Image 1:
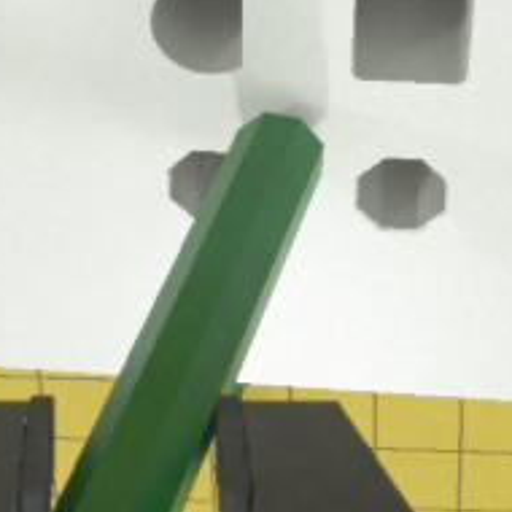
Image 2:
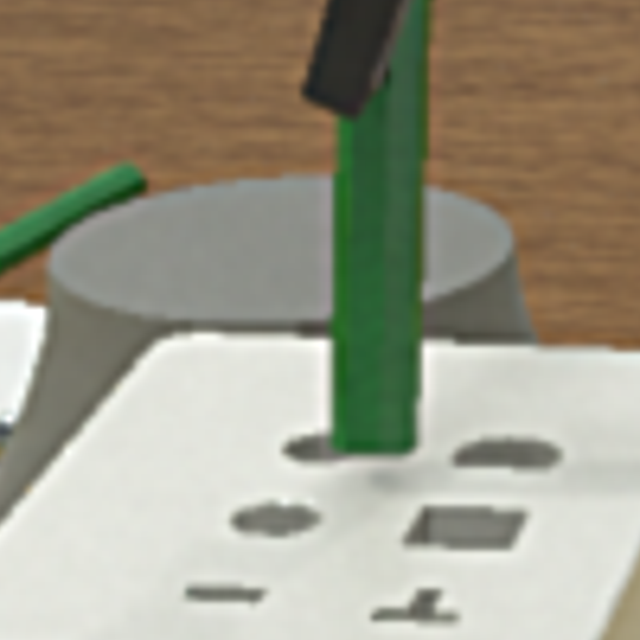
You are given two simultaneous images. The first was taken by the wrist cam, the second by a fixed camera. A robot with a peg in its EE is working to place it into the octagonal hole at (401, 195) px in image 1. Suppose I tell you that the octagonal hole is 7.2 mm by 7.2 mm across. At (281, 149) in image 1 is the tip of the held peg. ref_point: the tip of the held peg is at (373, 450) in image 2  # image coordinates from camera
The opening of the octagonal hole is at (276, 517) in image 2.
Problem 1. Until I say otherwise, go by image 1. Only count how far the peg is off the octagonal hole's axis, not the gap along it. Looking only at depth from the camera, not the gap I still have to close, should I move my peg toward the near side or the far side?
Toward the far side.

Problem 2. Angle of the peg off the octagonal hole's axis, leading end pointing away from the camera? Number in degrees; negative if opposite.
1

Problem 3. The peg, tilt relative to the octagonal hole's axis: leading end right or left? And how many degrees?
10 deg right

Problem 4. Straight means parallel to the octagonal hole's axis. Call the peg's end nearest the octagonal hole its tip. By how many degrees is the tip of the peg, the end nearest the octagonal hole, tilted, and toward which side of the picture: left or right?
10° to the right

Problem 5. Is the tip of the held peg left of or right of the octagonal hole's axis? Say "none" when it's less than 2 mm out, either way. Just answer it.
Left

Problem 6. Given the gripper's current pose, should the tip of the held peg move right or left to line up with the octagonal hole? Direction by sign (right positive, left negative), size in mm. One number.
9.9

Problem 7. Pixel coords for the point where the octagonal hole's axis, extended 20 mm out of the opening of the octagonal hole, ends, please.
(396, 359)

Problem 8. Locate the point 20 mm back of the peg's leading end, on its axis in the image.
(213, 300)

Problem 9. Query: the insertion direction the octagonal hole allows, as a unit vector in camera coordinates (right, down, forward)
[0.13, -0.60, 0.79]

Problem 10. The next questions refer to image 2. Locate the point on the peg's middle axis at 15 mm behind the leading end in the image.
(378, 270)

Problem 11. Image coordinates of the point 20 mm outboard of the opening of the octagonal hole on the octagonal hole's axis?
(263, 283)

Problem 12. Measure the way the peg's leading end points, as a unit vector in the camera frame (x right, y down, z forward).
[-0.02, 0.98, 0.18]

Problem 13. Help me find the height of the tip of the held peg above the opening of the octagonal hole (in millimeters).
2.4

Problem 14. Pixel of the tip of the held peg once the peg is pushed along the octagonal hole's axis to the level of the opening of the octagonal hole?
(375, 477)

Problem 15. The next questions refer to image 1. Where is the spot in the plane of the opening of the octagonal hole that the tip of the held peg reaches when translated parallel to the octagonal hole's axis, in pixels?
(283, 131)

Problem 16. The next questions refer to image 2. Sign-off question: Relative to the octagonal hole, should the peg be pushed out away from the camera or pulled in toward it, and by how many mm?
In toward the camera, 7.9 mm

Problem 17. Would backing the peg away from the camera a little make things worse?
Yes
